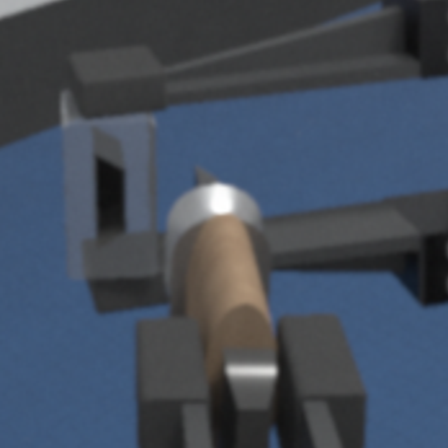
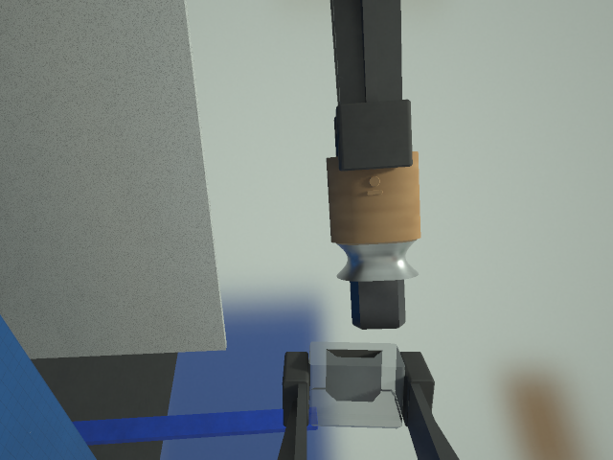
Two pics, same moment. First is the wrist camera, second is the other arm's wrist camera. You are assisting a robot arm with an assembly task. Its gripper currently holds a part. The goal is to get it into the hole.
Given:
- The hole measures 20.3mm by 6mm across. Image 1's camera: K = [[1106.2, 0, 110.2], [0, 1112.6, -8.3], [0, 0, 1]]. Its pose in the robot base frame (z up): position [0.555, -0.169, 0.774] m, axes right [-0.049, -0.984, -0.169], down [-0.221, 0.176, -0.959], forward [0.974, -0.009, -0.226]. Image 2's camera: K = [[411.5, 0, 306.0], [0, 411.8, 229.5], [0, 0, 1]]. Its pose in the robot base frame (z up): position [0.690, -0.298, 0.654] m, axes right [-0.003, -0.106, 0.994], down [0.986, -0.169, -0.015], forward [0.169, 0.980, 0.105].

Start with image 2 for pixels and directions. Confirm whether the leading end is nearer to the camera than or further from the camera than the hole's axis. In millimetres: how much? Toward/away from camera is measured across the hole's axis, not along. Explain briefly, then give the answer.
Image 2: leading end at (379,326), hole at (354,353)
Image 1: leading end at (203,205), hole at (111,201)
Let g be the gap along the axis, d the offset away from image 2's camera, and s the offset to the right in image 2
s ≈ 7.7 mm
In image 2 it looks 8.4 mm out along the axis: 0.9 g + 0.44 d - 0.01 s = 8.4
In image 1 it looks 16.6 mm across the axis (right is positive): -0.98 d + 0.2 s = 16.6
Solving: g = 16.9 mm, d = -15.4 mm
=> Nearer, 15.4 mm

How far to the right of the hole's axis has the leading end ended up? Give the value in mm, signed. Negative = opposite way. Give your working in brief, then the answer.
Leading end at (379,326), hole at (354,353)
Gap along the axis ≈ 17.0 mm
Pushed straight in, it lands at (377,377)
Its miss has a component of 23.3 px to the right
Scale that way ≈ 3.01 px/mm
Offset = 23.3 / 3.01 = 7.7 mm
=> 7.7

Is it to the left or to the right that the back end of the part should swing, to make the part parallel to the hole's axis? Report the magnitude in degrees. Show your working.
Leading end at (379,326)
30 mm back along its center line: (375,230)
If it were straight, that would be at (382,231)
The difference has a component of 7.8 px to the left
At about 3.4 px/mm, that's 7.8 / 3.4 = 2.3 mm
Its back end leans asin(2.3 / 30) = 4° that way, so its leading end points to the right
=> Right, 4°

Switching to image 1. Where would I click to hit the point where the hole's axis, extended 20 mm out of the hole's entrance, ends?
(116,247)

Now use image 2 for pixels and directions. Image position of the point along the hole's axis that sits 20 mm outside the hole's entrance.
(356,299)

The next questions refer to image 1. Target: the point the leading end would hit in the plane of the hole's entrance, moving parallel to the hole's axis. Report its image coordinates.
(192,169)
